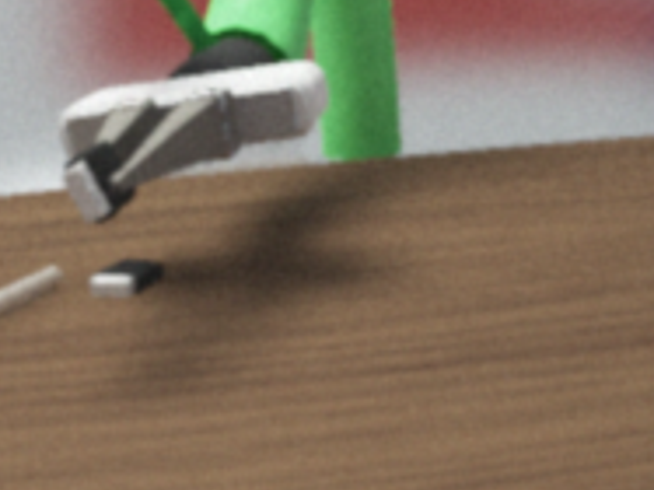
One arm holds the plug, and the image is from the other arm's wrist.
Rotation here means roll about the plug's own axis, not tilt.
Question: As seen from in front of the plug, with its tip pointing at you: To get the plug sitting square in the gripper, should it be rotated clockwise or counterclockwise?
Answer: Clockwise
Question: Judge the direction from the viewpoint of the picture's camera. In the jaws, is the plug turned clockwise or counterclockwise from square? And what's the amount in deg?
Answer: 19.8° counterclockwise
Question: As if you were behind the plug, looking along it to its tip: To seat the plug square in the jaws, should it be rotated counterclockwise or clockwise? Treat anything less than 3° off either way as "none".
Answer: Counterclockwise
